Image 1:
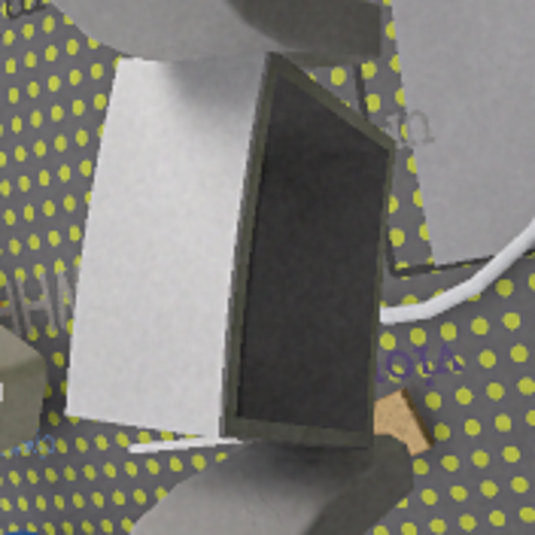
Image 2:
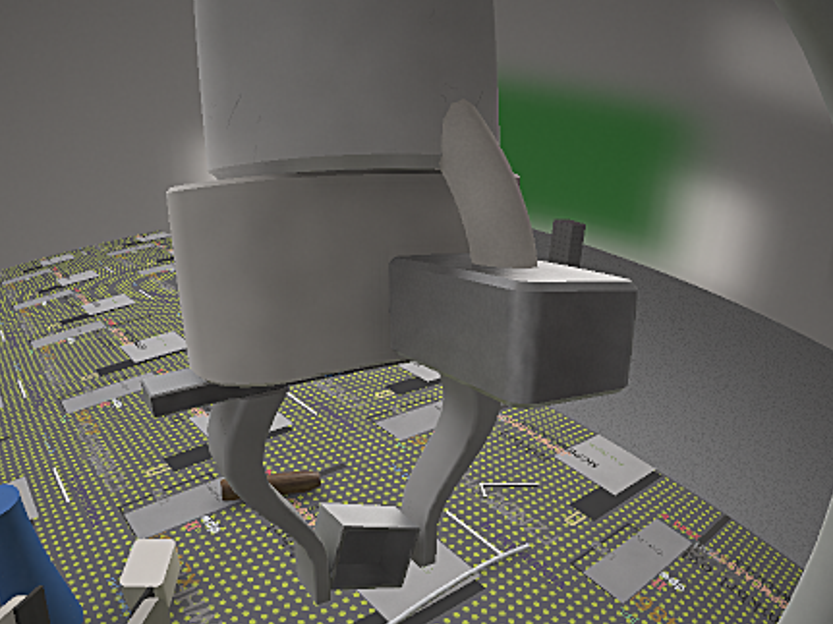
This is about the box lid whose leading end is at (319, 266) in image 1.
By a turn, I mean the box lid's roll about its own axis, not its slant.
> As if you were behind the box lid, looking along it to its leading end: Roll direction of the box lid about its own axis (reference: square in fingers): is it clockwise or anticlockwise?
anticlockwise

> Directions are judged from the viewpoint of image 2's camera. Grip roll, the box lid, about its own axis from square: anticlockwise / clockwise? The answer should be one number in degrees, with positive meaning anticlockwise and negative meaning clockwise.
-19.4
